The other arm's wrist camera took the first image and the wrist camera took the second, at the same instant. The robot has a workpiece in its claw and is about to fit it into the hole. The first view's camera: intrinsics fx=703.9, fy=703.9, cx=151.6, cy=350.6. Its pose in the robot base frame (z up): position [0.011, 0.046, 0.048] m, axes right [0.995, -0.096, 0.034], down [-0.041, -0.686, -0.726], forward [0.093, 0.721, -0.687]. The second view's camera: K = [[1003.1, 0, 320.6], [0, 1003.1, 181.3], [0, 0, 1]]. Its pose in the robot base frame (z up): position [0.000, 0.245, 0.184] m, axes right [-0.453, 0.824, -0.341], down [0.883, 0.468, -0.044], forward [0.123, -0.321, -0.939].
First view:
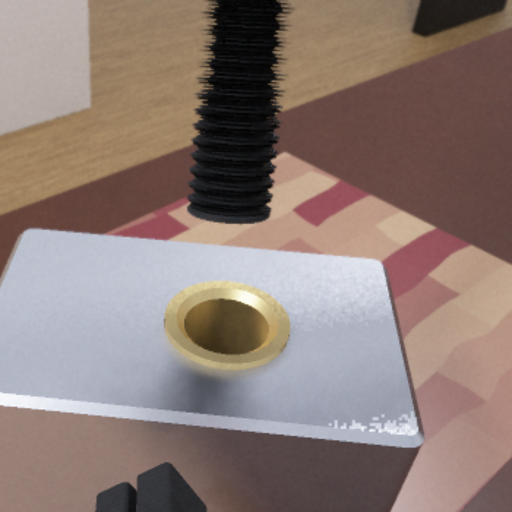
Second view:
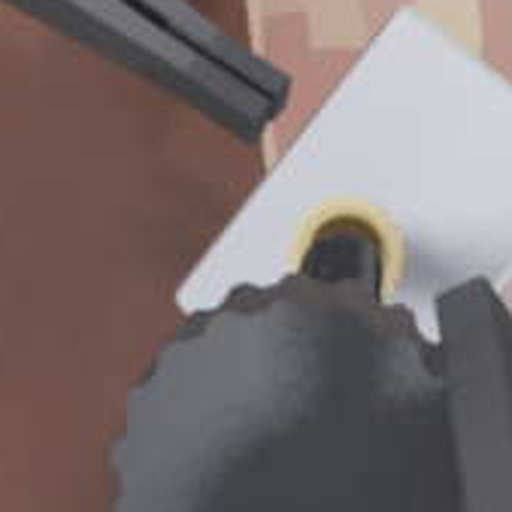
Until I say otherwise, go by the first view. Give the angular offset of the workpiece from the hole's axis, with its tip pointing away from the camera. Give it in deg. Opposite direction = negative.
-19
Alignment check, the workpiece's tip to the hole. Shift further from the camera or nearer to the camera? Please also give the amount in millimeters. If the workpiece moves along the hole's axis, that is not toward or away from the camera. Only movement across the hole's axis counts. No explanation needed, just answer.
8.1 mm nearer
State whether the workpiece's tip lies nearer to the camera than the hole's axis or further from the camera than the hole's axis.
Further
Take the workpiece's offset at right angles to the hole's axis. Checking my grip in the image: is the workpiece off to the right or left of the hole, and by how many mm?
Left, 3.1 mm
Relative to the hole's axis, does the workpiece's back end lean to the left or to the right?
Left
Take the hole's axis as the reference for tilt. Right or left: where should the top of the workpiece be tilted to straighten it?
right
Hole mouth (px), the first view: (227, 319)
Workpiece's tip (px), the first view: (228, 214)
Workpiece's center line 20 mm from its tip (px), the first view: (236, 124)
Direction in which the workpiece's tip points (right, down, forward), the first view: [-0.05, 0.91, 0.41]
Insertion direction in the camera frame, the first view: [-0.03, 0.73, 0.69]
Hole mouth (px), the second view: (343, 254)
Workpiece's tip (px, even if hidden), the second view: (341, 271)
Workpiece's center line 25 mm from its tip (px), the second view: (335, 300)
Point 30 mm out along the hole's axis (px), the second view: (301, 258)
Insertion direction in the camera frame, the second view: [0.34, 0.04, 0.94]
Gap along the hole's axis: 24.8 mm
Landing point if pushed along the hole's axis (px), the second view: (372, 267)
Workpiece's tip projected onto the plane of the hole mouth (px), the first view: (217, 297)
